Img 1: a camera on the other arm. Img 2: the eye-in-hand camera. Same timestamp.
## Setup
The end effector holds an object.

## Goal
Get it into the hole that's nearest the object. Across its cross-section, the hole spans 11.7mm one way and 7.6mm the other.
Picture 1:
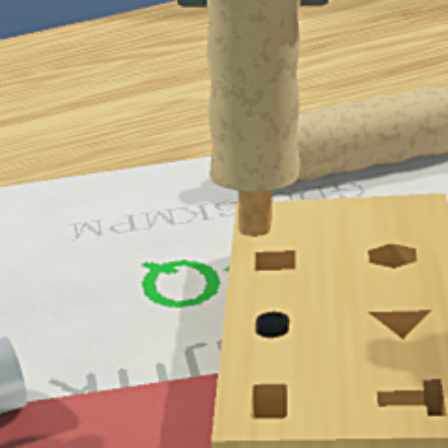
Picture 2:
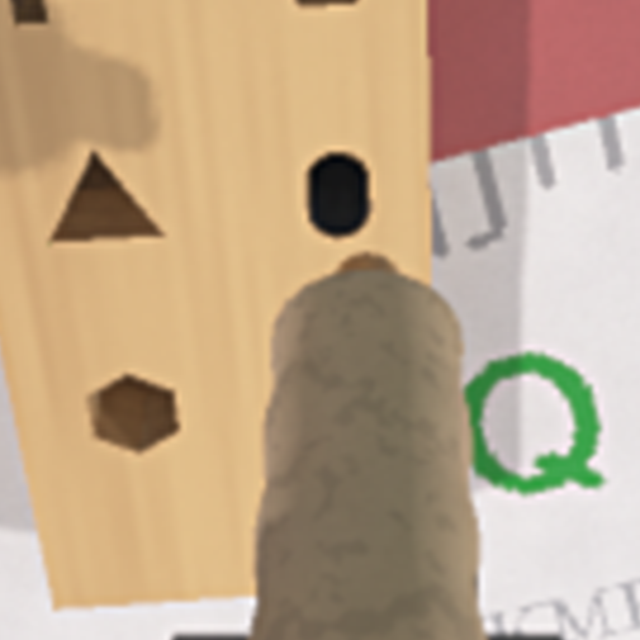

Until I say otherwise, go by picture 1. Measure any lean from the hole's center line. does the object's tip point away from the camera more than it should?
no
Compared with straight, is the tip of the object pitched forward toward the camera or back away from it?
The tip is pitched forward toward the camera.
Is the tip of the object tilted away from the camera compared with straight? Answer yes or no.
no
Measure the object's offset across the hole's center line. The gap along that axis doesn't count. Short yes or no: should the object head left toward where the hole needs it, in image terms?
No
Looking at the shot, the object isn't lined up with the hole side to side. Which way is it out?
Left
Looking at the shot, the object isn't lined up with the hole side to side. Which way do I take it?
Right
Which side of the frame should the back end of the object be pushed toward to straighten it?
Left
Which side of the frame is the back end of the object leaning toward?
Right
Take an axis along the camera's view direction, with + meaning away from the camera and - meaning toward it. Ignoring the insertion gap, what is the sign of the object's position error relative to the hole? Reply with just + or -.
-
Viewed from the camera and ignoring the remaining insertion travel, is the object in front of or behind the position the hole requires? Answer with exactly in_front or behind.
in_front
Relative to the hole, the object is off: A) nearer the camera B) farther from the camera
A
